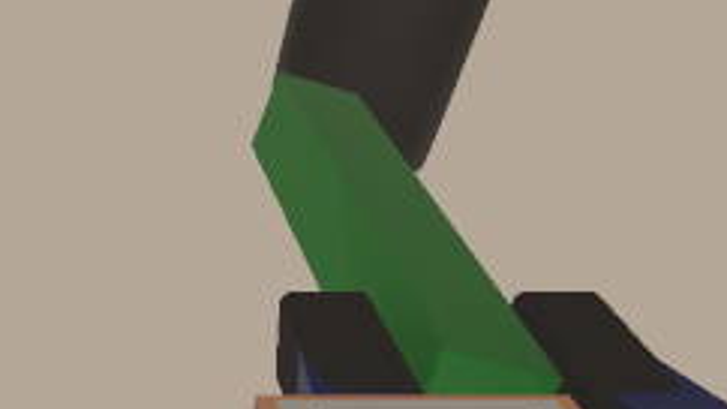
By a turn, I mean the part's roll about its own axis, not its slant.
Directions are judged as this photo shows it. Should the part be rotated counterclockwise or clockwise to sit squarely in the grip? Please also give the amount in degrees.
counterclockwise, 17°
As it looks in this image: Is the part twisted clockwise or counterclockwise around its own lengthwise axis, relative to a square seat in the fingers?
clockwise
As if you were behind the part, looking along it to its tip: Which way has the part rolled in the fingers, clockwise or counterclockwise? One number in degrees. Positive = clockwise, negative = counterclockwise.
17
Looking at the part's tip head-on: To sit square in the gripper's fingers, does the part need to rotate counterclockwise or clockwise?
clockwise
